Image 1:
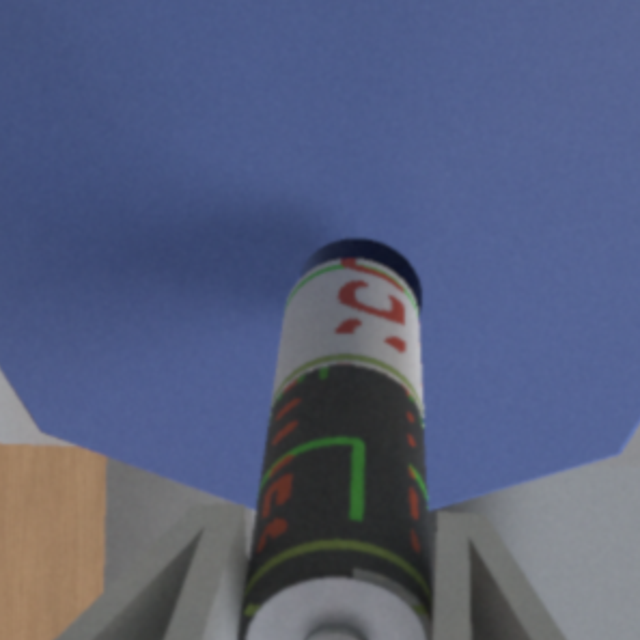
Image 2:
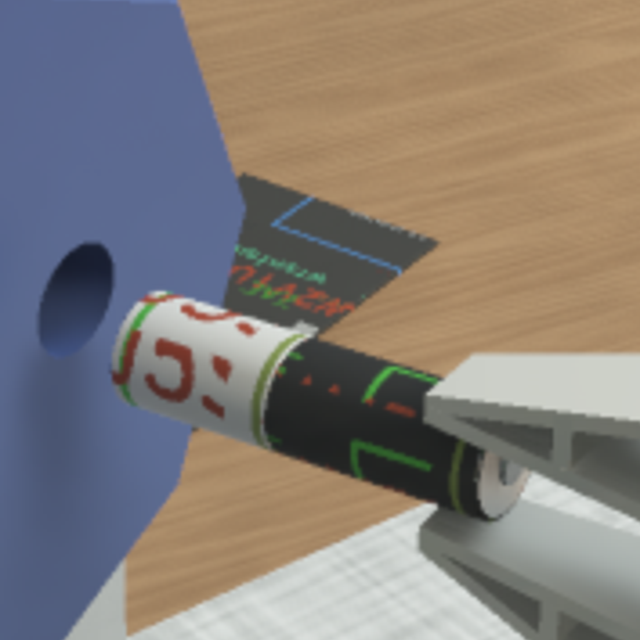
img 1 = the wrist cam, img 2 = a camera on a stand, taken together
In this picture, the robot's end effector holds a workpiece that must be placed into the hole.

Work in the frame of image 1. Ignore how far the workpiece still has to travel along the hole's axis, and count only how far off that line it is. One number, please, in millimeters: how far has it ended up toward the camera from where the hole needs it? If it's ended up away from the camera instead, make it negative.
+5 mm
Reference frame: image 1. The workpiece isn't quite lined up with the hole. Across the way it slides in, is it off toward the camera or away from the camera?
toward
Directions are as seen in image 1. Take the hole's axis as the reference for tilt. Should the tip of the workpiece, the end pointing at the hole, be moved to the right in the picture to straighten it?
Yes
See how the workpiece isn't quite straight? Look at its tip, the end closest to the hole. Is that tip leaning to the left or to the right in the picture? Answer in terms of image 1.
Left
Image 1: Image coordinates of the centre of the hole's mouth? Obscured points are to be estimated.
(359, 296)
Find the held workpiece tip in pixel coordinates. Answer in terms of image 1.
(351, 318)
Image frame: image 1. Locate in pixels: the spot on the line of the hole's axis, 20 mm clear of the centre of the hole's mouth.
(348, 361)
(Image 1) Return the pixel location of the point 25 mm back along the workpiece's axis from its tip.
(347, 415)
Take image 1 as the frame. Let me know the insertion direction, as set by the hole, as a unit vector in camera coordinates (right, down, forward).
[0.01, -0.53, 0.85]
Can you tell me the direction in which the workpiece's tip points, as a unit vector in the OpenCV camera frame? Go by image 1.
[-0.04, -0.53, 0.84]
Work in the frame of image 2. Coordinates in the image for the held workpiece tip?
(145, 347)
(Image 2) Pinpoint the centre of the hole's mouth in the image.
(76, 299)
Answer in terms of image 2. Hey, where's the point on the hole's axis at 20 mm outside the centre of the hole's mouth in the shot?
(179, 338)
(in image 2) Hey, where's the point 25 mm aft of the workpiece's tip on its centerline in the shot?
(279, 390)
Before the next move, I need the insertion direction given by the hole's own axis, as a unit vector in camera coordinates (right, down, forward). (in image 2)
[-0.88, -0.28, 0.38]
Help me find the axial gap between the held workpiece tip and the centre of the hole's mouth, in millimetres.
18
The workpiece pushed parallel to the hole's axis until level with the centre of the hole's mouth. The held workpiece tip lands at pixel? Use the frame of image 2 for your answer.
(54, 313)
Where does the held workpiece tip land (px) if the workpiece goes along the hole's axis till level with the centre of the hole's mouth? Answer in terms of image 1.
(360, 263)
